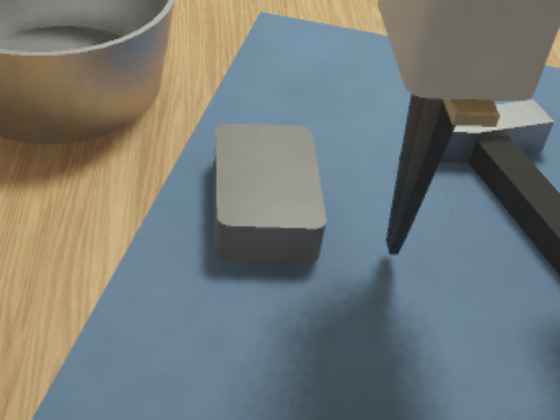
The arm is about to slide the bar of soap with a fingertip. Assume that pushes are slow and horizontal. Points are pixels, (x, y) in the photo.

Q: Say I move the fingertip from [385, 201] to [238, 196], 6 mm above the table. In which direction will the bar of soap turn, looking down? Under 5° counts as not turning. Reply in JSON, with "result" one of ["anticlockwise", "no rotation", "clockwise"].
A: {"result": "no rotation"}

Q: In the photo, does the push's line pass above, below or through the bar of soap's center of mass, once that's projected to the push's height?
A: Through it

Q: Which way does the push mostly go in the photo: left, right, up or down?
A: left
